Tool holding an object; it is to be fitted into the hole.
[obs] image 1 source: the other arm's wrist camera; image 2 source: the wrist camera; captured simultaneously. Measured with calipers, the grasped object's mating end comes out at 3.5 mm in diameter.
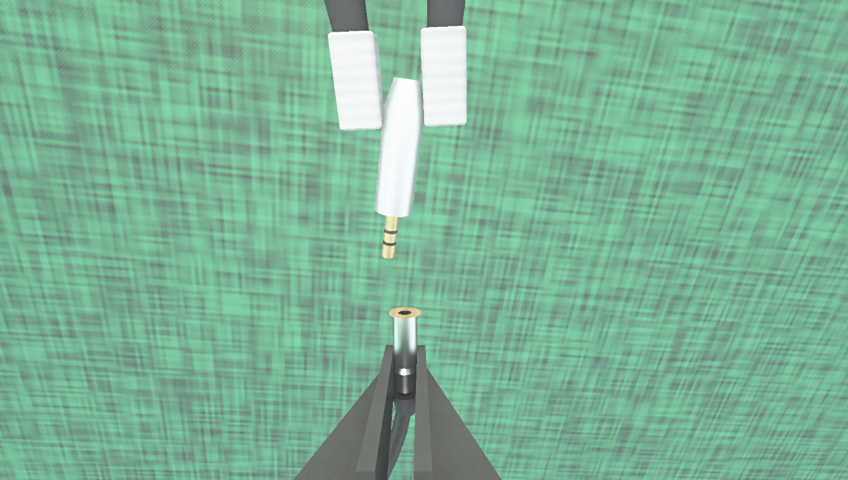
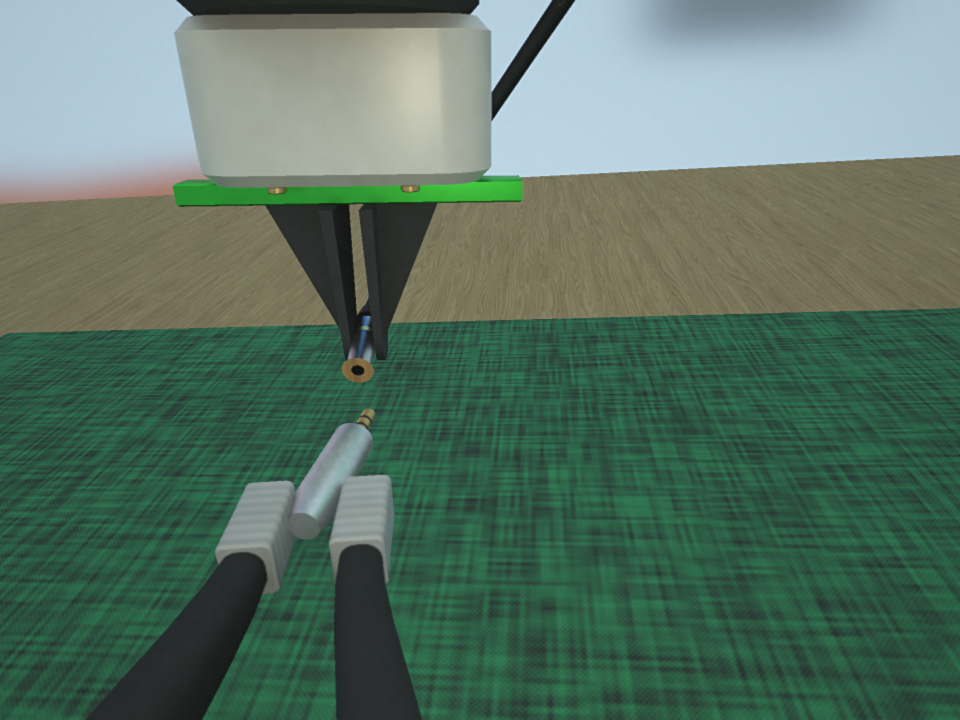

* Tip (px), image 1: (387, 257)
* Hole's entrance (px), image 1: (404, 312)
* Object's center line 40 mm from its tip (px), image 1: (404, 107)
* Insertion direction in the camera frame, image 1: [0.00, 0.99, 0.16]
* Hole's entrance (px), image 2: (357, 370)
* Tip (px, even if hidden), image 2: (369, 413)
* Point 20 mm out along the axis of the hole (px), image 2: (347, 419)
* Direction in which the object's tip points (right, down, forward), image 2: [0.11, -0.39, 0.91]
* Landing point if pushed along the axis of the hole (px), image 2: (375, 376)
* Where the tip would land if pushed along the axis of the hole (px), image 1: (388, 310)
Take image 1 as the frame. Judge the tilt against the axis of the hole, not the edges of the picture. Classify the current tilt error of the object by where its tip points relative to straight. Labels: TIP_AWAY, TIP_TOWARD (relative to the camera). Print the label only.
TIP_AWAY
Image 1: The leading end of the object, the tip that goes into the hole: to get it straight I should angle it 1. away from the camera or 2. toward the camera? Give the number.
2
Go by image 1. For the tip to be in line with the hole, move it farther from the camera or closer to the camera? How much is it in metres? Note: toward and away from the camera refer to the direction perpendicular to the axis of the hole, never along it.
Closer, 0.0026 m
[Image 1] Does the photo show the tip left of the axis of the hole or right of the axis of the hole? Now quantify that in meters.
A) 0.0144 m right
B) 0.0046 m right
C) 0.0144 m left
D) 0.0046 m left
D
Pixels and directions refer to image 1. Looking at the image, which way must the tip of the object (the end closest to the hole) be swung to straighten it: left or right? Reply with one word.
right
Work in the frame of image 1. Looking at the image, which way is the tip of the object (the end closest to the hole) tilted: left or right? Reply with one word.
left
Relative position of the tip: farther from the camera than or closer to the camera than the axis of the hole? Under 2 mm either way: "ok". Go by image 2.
ok
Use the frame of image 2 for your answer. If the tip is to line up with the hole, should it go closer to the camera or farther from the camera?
Closer
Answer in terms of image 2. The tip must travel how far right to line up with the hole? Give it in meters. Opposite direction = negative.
-0.0052
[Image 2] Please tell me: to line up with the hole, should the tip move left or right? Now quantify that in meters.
Left, 0.0052 m
